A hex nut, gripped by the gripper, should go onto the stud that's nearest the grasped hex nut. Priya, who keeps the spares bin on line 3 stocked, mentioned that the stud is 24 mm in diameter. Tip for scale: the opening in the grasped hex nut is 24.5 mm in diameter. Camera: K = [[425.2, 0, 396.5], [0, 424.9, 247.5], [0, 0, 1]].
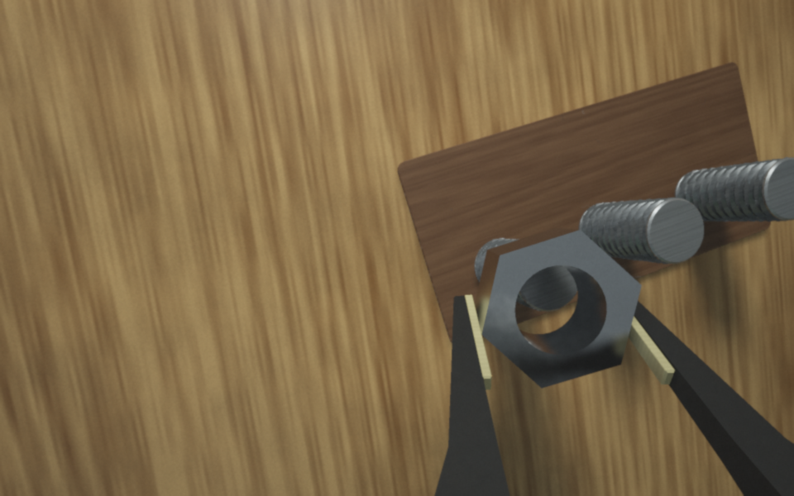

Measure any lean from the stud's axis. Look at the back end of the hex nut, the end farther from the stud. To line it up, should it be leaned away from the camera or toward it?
Away

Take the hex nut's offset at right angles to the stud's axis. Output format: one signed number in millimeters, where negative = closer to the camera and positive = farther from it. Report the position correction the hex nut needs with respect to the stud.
5.5

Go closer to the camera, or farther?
Farther.

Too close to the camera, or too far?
Too close.

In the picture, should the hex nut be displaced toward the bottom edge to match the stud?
No

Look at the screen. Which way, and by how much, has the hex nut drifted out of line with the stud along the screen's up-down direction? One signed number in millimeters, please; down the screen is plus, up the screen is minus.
+6.9 mm

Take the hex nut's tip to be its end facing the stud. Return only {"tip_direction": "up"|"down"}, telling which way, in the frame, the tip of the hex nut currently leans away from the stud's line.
{"tip_direction": "up"}
